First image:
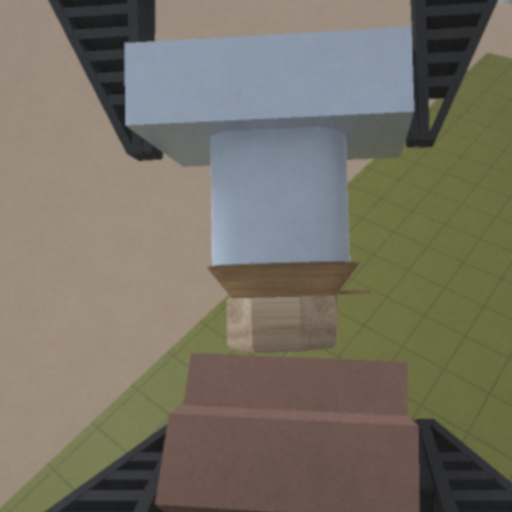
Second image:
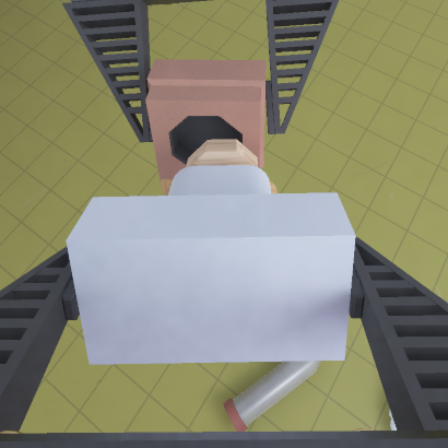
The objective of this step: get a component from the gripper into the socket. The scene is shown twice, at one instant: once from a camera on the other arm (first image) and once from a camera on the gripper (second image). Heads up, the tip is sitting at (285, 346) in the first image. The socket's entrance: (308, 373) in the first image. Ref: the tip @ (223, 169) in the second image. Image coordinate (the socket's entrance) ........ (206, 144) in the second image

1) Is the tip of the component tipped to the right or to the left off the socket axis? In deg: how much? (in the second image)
Left, 1°

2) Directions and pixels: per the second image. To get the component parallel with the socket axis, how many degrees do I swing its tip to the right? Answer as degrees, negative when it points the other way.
+1

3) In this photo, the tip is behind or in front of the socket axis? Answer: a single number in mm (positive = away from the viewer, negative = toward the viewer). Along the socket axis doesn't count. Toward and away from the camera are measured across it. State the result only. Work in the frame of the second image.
+4.1

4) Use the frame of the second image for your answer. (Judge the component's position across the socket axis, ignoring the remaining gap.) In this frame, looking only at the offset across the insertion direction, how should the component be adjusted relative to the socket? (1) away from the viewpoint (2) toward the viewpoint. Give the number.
2

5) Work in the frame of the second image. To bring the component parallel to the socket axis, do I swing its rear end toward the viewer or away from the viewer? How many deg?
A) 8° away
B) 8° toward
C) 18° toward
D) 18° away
D

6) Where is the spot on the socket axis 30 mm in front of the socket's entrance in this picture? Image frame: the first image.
(317, 232)

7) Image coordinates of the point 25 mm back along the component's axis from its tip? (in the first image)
(282, 227)

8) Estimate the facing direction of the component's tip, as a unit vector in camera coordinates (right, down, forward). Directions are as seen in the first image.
[0.03, 1.00, -0.05]

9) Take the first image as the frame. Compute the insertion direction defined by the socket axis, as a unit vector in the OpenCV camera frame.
[-0.05, 0.94, -0.34]

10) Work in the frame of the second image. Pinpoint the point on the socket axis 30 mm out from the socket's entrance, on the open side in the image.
(193, 216)

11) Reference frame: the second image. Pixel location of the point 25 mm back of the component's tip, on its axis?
(220, 211)

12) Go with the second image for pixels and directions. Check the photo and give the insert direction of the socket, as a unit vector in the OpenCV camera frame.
[0.05, -0.61, 0.79]

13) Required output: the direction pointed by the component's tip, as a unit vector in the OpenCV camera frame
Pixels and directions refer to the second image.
[0.00, -0.34, 0.94]

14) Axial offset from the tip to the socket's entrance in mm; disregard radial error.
6.1 mm

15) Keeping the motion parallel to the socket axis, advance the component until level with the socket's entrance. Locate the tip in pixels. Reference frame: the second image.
(224, 156)

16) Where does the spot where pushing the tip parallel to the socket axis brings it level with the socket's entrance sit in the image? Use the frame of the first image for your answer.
(282, 376)
